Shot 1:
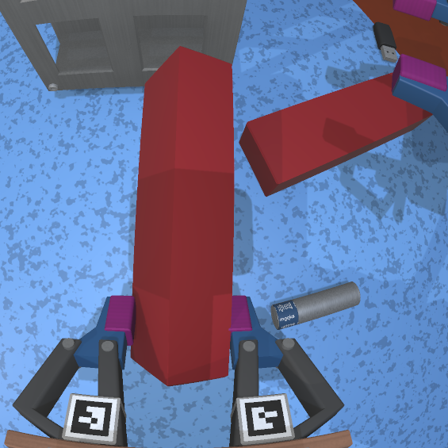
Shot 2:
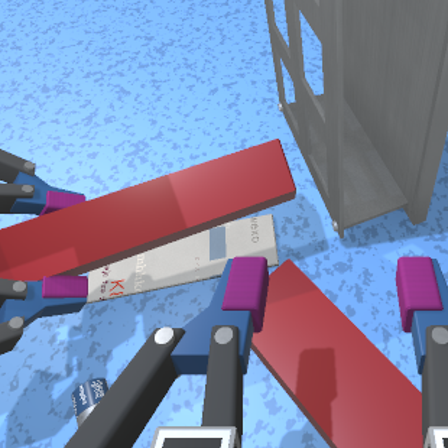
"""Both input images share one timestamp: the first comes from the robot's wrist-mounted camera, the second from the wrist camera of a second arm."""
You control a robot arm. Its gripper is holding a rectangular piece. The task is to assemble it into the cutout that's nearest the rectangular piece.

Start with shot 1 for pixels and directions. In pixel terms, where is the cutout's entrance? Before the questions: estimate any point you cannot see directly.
(171, 45)

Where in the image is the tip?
(186, 72)

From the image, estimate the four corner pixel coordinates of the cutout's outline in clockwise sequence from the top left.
(135, 17), (205, 16), (200, 69), (143, 69)

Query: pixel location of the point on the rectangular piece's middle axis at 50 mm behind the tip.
(182, 174)

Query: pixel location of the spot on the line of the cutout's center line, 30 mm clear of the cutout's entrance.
(170, 95)

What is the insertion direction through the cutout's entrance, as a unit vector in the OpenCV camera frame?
[0.00, -0.97, 0.26]

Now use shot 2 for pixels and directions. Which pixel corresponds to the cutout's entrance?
(316, 151)

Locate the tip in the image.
(288, 169)

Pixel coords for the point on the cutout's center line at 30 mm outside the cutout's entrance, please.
(261, 168)

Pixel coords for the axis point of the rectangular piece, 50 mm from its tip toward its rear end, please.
(191, 202)

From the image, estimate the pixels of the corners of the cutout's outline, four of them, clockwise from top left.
(303, 103), (325, 146), (327, 196), (308, 154)

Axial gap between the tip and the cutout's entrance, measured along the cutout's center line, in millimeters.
17.8 mm

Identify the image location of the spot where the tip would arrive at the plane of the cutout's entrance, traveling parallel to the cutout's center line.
(320, 159)

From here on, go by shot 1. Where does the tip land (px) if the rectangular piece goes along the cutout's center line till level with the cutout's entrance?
(185, 43)

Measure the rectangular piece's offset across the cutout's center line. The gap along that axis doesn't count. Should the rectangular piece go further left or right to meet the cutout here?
left

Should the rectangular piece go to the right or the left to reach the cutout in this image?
The left

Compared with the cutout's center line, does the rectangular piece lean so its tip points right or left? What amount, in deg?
right, 2 degrees

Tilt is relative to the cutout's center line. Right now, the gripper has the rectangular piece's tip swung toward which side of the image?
Right

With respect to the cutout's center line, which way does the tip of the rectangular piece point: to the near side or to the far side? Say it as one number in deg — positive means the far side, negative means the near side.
-4

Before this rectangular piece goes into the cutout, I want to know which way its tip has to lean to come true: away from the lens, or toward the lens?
Away from the lens

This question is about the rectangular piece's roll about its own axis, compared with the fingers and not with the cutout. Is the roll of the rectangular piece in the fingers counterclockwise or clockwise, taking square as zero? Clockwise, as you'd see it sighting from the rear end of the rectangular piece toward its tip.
clockwise

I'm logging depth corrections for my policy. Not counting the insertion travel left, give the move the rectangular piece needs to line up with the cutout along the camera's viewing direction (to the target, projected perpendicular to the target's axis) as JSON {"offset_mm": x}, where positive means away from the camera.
{"offset_mm": 1.3}

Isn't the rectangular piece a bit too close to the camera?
Yes

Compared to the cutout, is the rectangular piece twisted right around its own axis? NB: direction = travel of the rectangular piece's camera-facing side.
yes

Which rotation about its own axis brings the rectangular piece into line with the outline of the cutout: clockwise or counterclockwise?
counterclockwise
